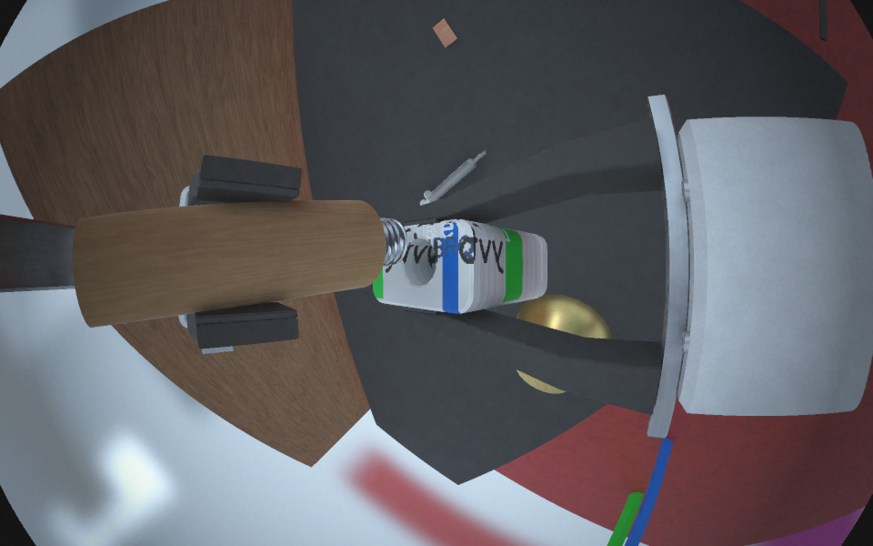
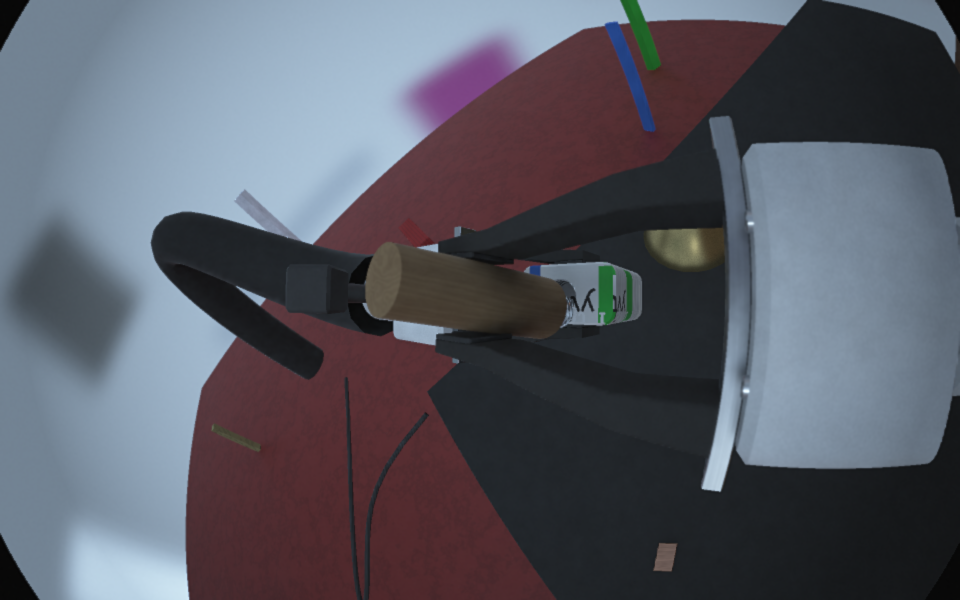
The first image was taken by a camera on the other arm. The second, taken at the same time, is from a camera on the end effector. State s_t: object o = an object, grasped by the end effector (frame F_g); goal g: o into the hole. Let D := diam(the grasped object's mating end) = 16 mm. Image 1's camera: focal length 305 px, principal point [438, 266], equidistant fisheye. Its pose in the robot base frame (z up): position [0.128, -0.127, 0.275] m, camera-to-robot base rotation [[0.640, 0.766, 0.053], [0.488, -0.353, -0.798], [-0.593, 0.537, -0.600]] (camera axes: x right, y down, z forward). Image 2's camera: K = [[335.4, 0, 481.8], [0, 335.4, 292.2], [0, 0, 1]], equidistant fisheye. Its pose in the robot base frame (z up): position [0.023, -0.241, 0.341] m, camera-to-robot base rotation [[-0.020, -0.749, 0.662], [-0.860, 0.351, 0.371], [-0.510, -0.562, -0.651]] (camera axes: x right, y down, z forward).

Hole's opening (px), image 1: [417, 262]
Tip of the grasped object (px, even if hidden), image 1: [391, 241]
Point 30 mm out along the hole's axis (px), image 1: [340, 261]
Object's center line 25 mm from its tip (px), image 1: [329, 246]
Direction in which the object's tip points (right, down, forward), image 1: [0.60, -0.11, 0.80]
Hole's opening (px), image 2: [560, 296]
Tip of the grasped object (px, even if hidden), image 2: [559, 311]
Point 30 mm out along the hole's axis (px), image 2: [528, 295]
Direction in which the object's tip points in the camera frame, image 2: [0.71, 0.14, 0.69]
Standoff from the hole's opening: 8.2 mm
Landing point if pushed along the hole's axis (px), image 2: [567, 311]
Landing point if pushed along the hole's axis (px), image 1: [410, 242]
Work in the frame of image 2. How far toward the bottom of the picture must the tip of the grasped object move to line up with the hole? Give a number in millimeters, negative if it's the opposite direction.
-6.9
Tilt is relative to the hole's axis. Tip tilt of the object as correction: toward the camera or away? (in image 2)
As correction, the tip should be tilted 6° away from the camera.
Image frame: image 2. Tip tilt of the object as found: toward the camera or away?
As found, the tip is tilted 6° toward the camera.
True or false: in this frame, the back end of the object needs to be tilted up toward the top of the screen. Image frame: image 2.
False
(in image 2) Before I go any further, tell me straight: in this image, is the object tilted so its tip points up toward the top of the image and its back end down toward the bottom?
No
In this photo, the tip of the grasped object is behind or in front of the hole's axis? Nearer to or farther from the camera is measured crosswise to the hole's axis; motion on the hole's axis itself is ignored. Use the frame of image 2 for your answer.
In front
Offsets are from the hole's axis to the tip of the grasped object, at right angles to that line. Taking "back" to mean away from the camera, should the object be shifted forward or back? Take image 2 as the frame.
back
